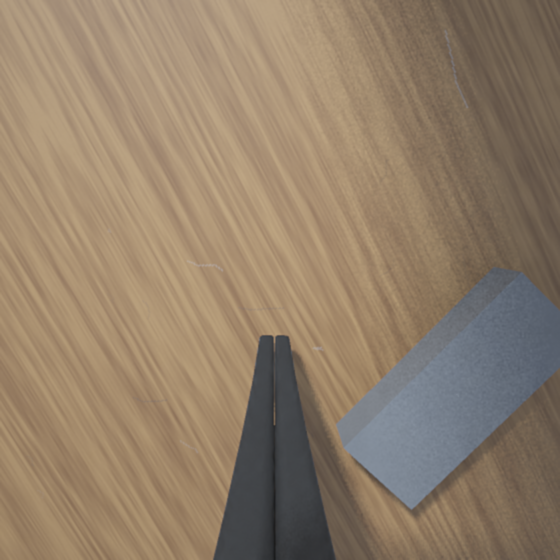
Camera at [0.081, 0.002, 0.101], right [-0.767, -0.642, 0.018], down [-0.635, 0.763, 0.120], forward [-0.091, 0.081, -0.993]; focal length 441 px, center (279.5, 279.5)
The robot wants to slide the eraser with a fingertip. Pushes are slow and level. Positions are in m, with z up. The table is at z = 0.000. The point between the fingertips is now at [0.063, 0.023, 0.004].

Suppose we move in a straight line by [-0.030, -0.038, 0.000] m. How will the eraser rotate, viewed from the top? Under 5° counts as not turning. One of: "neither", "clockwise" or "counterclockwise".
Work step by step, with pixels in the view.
The push goes from [274, 349] to [485, 306].
In the view, it goes mostly right.
The center of mass is at [453, 385].
The push's line passes above the center of mass.
Pushing right, above the center of mass, turns it clockwise.
Answer: clockwise

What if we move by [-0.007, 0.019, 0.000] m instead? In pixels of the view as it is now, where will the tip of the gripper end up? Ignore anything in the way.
[245, 430]
